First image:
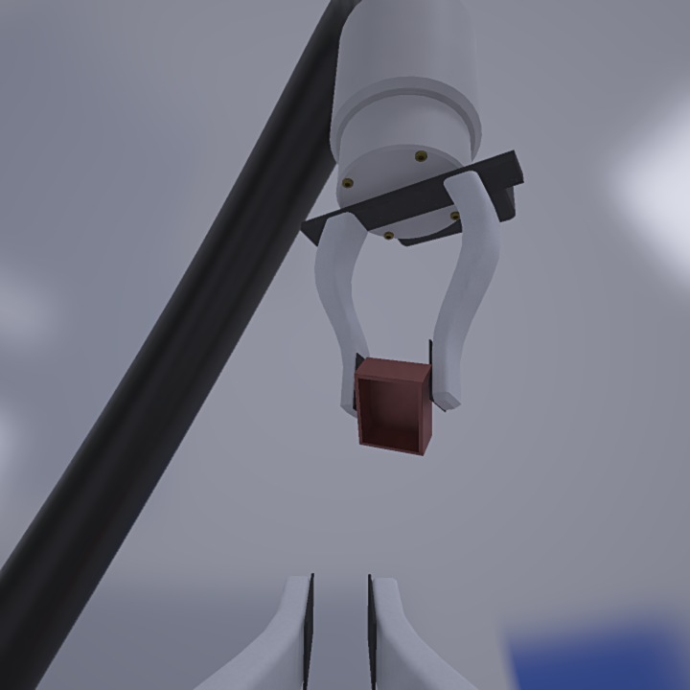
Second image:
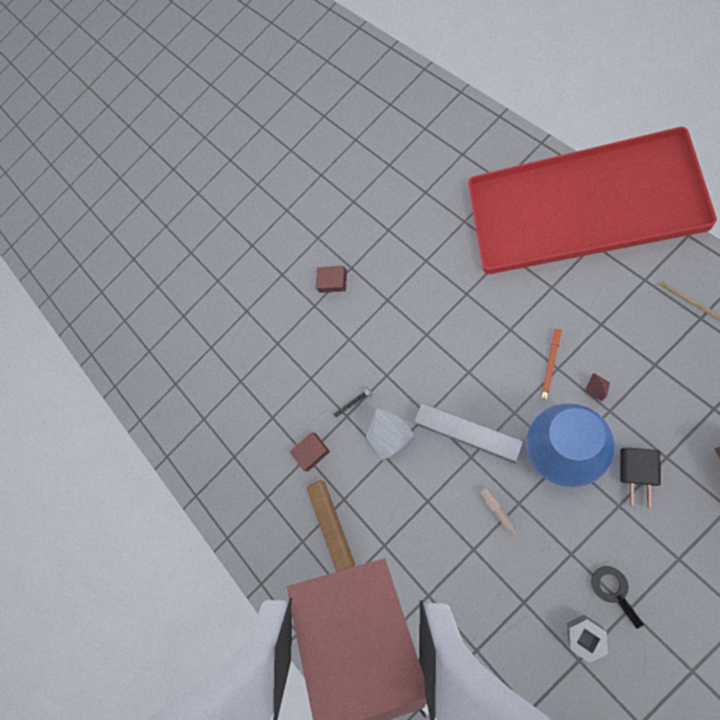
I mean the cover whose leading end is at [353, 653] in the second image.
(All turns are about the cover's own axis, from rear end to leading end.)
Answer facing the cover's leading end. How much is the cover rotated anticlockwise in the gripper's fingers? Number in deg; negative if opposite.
-17
